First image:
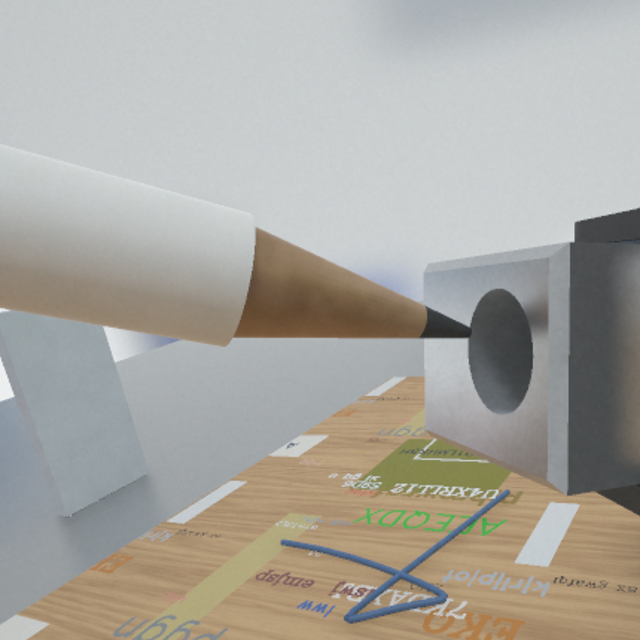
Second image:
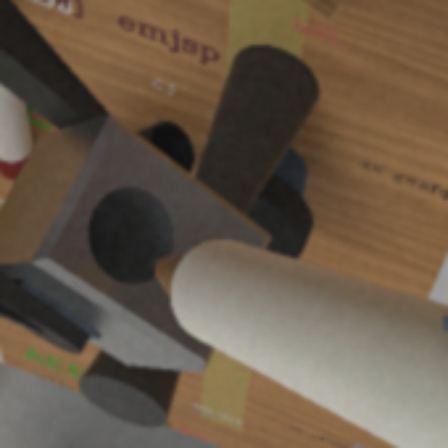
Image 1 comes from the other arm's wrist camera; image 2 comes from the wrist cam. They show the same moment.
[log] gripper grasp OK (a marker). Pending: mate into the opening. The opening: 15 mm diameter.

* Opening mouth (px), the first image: (497, 352)
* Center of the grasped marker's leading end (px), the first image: (468, 332)
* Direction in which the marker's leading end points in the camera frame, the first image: [0.86, 0.16, 0.48]
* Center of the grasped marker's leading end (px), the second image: (153, 263)
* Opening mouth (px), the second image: (132, 236)
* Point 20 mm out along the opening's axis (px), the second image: (196, 229)
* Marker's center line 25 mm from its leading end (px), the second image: (209, 287)
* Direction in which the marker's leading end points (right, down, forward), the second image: [-0.38, -0.27, 0.88]
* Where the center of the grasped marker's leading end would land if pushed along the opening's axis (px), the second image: (149, 263)
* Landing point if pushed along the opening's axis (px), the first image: (478, 332)

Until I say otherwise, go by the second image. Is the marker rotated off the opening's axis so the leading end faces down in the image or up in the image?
Up

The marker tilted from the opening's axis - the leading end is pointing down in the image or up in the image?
Up

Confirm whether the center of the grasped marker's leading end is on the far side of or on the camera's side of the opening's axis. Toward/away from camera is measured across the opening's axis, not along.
Far side

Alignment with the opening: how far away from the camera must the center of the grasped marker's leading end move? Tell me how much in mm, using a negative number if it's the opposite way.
-2.5

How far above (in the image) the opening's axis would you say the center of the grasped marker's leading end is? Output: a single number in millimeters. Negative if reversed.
-4.5

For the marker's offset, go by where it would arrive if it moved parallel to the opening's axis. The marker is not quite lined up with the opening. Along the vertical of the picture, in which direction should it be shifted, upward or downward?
Upward

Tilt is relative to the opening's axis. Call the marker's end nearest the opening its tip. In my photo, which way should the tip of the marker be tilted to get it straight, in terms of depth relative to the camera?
Toward the camera

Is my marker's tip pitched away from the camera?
Yes.

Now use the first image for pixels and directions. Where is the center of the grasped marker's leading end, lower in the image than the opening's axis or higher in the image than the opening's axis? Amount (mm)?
2.5 mm higher

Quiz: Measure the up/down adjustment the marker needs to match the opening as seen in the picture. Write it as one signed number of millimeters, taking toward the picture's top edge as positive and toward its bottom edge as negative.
-2.5 mm
